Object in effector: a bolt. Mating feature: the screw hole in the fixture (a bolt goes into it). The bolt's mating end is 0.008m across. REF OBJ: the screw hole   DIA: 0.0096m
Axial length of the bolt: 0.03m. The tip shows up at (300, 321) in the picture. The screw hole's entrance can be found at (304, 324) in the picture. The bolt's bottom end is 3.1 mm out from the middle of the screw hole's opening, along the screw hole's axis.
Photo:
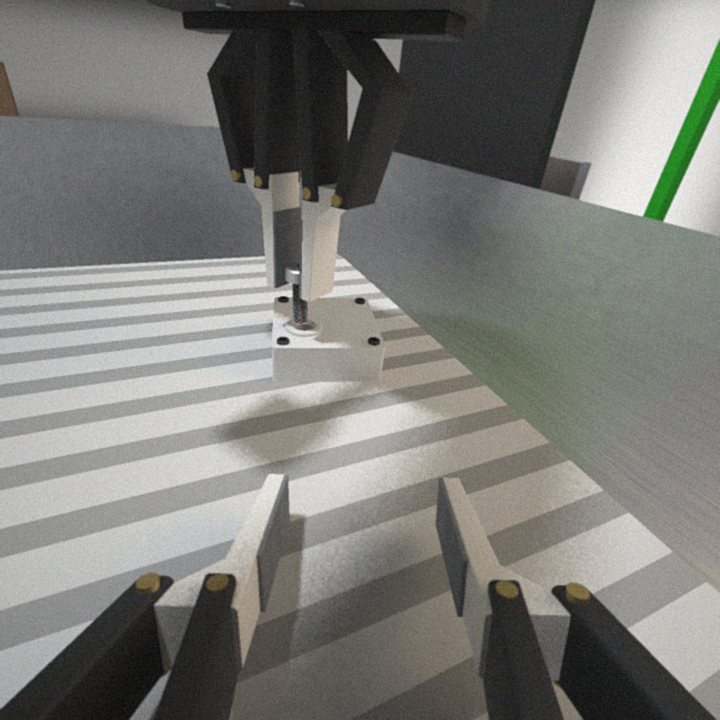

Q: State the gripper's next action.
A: Move the bolt 2 mm right and 2 mm to the far side. Then guide it straight in.
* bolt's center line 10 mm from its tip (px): (300, 303)
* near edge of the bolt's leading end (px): (300, 324)
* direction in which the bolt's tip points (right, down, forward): [-0.07, 0.85, 0.52]
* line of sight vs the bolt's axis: 64 degrees
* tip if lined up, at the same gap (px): (304, 319)
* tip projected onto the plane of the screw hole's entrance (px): (300, 326)
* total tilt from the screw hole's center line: 1 degree
